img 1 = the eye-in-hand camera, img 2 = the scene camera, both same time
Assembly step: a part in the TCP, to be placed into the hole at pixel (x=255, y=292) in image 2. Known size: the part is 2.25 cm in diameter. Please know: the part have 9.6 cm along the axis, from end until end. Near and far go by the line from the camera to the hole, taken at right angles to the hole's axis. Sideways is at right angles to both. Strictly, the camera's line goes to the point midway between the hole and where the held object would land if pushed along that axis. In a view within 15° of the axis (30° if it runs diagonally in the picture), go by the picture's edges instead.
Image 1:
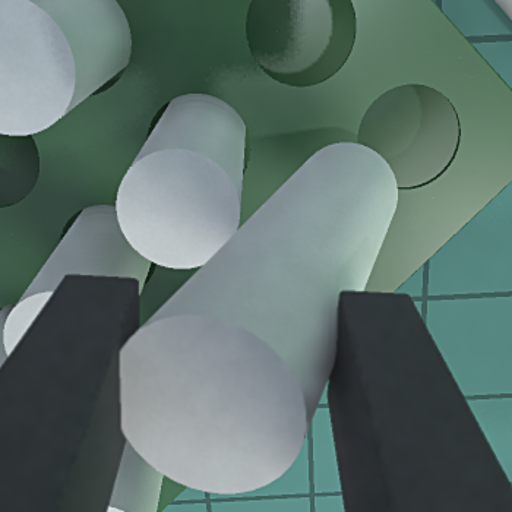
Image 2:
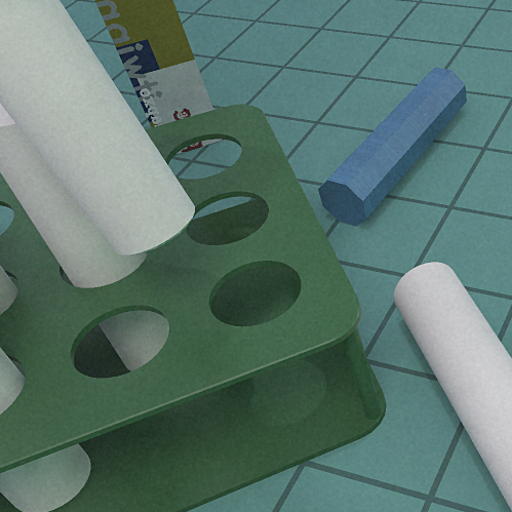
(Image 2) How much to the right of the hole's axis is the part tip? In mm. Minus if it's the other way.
-16.4
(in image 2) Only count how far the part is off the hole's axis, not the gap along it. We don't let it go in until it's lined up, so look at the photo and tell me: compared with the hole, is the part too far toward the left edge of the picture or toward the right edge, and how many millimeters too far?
Toward the left edge, 16.4 mm
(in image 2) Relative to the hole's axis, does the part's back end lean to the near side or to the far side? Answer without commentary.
Far side
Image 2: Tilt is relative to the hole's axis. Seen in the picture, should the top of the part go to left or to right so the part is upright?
right
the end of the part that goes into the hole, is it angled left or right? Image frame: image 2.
right
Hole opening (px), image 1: (409, 138)
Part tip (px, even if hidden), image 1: (347, 193)
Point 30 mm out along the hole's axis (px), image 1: (434, 168)
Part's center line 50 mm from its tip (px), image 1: (297, 269)
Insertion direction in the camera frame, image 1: [-0.03, -0.46, 0.89]
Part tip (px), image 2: (156, 230)
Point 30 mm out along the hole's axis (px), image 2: (221, 208)
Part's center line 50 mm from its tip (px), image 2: (26, 46)
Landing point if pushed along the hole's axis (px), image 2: (188, 295)
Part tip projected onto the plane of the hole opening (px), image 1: (336, 167)
